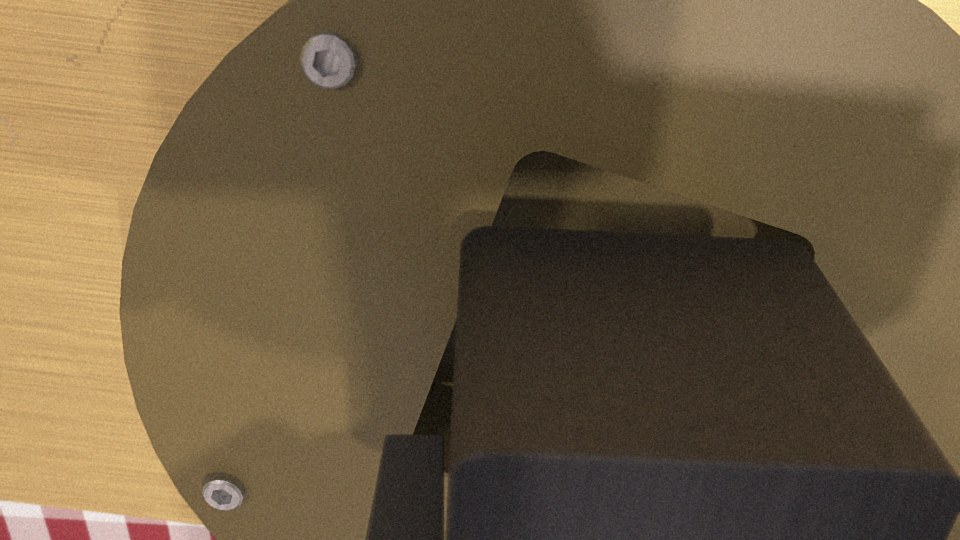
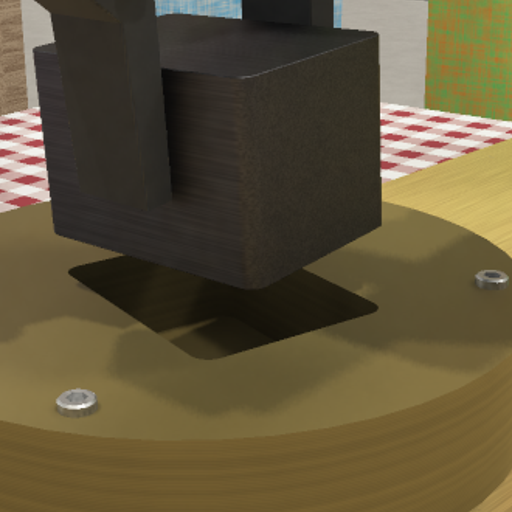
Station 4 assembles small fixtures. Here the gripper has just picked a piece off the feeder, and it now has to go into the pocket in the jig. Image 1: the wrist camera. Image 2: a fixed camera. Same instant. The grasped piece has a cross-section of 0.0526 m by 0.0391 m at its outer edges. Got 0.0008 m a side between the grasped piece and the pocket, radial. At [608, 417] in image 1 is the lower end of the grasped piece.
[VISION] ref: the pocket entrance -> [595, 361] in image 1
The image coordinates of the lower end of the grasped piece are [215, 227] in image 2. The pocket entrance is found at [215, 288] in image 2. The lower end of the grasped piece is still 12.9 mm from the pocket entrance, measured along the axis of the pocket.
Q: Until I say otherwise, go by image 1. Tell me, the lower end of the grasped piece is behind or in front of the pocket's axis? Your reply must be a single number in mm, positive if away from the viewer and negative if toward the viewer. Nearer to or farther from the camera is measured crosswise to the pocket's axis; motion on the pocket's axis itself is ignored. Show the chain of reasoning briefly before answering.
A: Image 1: leading end at [608, 417], pocket at [595, 361]
Image 2: leading end at [215, 227], pocket at [215, 288]
Let g be the gap along the axis, d the offset away from image 1's camera, and s the offset to the right in image 1
s ≈ 0.9 mm
In image 1 it looks 7.0 mm out along the axis: 0.58 g + 0.81 d - 0.01 s = 7.0
In image 2 it looks 11.6 mm out along the axis: 0.93 g + 0.19 d - 0.32 s = 11.6
Solving: g = 12.9 mm, d = -0.6 mm
=> -0.6

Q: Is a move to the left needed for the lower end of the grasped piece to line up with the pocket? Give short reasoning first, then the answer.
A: Leading end at [608, 417], pocket at [595, 361]
Gap along the axis ≈ 12.9 mm
Pushed straight in, it lands at [601, 357]
Its miss has a component of 6.8 px to the right
Scale that way ≈ 7.25 px/mm
Offset = 6.8 / 7.25 = 0.9 mm
=> Yes

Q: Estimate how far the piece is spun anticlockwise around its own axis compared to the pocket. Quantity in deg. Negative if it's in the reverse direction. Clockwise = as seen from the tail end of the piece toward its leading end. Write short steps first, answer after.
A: Across its leading end, its midline runs from [453, 410] to [763, 423]
Matched to the pocket, that would run from [460, 377] to [749, 454]
So it's rolled about 15° anticlockwise
=> 15

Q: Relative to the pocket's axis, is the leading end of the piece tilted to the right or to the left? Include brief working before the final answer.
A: Leading end at [608, 417]
10 mm back along its center line: [619, 473]
If it were straight, that would be at [615, 472]
The difference has a component of 3.9 px to the right
At about 8.74 px/mm, that's 3.9 / 8.74 = 0.4 mm
Its tail end leans asin(0.4 / 10) = 2° that way, so its leading end points to the left
=> Left

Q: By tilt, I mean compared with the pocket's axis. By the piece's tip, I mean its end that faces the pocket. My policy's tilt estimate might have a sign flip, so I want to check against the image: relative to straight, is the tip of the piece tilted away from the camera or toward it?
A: The tip is tilted toward the camera.

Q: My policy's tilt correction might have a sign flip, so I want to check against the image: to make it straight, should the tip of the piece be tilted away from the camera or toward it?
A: The tip should be tilted away from the camera.

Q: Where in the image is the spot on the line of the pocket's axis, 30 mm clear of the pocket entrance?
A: [613, 523]

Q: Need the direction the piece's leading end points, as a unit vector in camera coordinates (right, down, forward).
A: [0.01, -0.51, 0.86]

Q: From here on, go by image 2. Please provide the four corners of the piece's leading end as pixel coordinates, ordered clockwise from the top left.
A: [47, 232], [184, 178], [388, 223], [255, 293]

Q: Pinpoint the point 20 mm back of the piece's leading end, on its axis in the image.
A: [208, 127]

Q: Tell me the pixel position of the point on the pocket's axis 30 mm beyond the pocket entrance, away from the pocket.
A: [213, 139]

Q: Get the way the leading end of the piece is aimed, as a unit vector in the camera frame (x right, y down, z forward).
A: [0.07, 0.94, 0.34]

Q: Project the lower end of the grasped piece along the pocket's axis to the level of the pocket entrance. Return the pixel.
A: [216, 290]

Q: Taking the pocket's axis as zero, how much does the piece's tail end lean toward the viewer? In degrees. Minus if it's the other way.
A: 1
